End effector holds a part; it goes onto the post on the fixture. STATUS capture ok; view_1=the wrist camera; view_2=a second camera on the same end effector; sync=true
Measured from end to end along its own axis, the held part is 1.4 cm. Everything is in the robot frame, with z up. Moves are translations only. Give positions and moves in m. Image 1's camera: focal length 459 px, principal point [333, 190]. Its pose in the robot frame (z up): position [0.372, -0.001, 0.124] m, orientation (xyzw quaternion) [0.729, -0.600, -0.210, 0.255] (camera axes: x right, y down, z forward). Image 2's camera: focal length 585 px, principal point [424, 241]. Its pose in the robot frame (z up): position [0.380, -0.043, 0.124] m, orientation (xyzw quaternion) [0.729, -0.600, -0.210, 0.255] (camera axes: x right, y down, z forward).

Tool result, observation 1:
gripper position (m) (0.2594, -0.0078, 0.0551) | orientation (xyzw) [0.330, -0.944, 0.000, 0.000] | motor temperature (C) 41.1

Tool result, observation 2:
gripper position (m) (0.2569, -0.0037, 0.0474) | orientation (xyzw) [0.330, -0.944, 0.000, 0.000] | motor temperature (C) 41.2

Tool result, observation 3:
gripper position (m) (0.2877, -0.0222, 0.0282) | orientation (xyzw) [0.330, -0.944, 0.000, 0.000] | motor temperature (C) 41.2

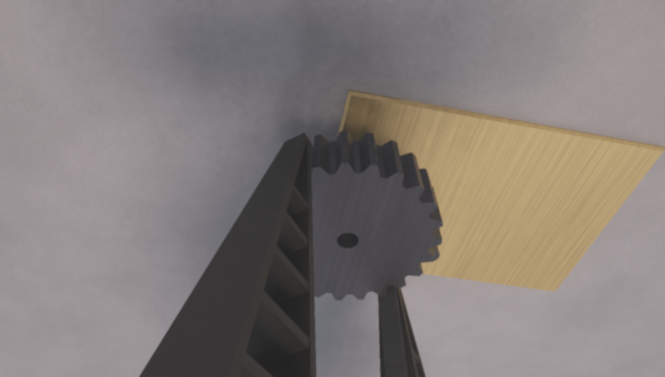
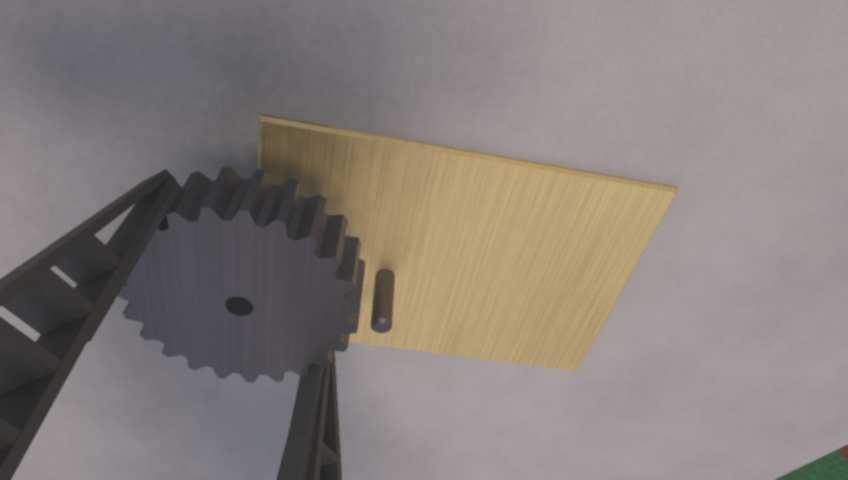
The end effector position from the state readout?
(0.2877, -0.0222, 0.0282)

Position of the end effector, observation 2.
(0.2569, -0.0037, 0.0474)

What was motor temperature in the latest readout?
41.2 C

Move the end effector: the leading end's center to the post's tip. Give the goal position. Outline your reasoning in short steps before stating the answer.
Now at (0.2877, -0.0222, 0.0282)
Move by (-0.0163, -0.0314, -0.0002)
x: 0.2877 - 0.0163 = 0.2714
y: -0.0222 - 0.0314 = -0.0536
z: 0.0282 - 0.0002 = 0.0280
Final answer: (0.2714, -0.0536, 0.0280)
